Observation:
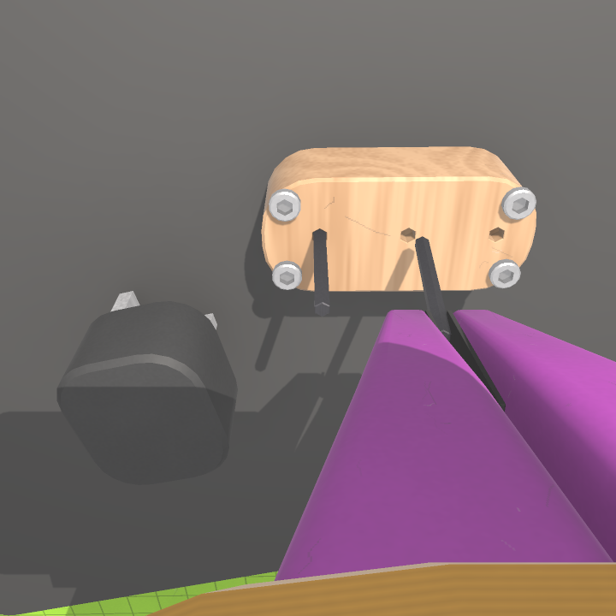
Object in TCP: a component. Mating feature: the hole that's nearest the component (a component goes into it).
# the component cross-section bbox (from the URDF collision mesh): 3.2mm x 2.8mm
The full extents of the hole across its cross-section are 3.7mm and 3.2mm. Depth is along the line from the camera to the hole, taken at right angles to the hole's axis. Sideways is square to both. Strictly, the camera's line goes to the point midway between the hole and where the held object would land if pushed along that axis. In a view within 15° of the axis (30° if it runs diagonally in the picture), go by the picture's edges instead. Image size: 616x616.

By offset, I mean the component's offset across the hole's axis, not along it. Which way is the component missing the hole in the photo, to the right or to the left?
It's missing it to the right.
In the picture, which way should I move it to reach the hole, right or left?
left
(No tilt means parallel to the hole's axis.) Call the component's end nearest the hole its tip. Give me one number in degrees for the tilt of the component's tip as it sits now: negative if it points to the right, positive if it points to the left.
-3°
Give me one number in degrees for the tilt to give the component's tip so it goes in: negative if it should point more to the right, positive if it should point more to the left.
+3°
